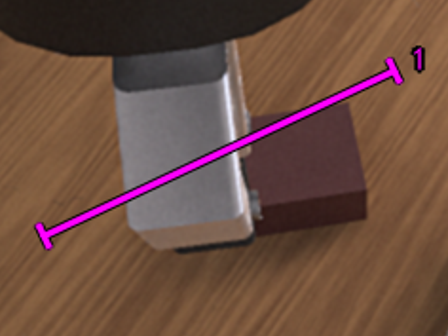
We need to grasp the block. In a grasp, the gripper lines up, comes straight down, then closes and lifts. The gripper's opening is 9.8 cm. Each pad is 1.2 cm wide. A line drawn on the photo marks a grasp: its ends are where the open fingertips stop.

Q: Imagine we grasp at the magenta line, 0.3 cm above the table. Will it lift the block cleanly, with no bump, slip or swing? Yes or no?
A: No
